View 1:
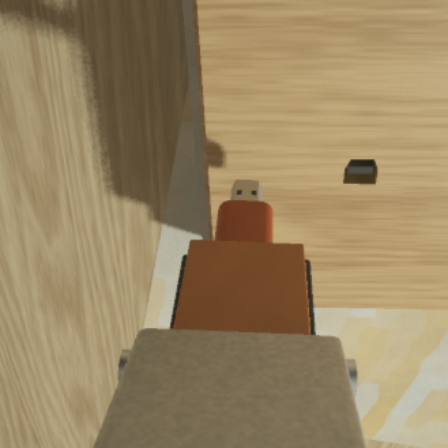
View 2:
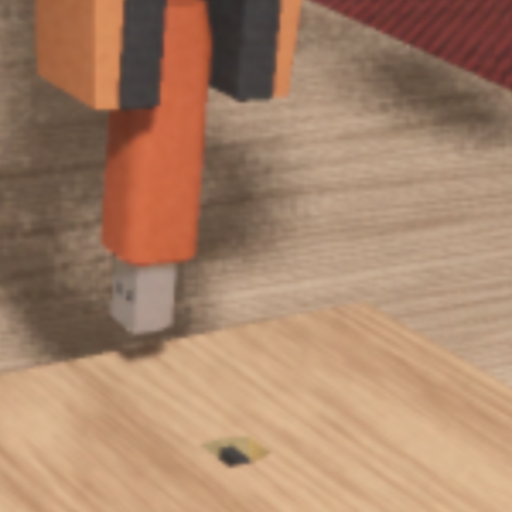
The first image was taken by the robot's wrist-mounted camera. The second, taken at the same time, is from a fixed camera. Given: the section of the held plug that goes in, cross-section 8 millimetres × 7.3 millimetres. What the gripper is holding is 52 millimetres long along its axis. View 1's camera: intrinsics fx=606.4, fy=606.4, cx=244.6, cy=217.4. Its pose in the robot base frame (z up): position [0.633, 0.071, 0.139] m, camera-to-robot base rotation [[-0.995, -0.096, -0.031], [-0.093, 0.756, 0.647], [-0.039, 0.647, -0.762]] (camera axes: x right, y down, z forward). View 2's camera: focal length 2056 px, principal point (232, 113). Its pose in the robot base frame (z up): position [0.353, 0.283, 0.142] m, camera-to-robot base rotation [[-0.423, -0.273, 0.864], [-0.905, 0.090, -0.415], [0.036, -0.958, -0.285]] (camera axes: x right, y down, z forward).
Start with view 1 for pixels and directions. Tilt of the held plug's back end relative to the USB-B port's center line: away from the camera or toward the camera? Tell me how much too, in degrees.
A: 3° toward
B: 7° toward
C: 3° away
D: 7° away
A
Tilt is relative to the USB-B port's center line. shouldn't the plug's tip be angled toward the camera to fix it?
yes
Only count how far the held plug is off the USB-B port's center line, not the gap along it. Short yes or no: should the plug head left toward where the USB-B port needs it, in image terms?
No
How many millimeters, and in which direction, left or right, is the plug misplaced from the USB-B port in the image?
29.3 mm, left
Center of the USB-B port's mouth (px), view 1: (361, 171)
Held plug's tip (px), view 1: (247, 191)
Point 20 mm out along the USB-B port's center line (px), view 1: (370, 221)
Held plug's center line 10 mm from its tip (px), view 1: (245, 215)
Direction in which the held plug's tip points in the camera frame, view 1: [0.04, -0.61, 0.79]
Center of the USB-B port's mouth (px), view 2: (237, 450)
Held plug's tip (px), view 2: (142, 323)
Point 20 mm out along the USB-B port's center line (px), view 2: (242, 323)
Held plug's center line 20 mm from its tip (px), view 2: (151, 202)
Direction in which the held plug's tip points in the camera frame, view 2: [-0.08, 0.96, 0.26]
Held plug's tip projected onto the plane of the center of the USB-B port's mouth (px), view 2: (141, 376)
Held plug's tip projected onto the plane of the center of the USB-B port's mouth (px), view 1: (248, 170)
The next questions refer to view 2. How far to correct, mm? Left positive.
-14.9 mm
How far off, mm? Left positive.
14.9 mm
